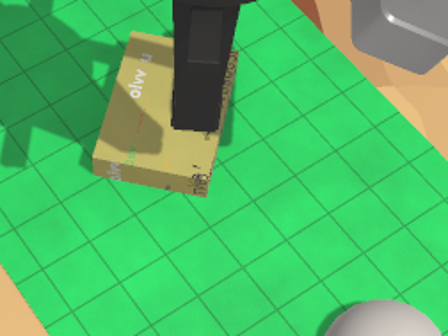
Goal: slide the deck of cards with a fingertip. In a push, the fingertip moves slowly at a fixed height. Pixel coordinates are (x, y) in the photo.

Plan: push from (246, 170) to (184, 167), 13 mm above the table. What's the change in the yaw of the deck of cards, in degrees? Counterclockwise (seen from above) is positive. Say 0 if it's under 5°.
-23
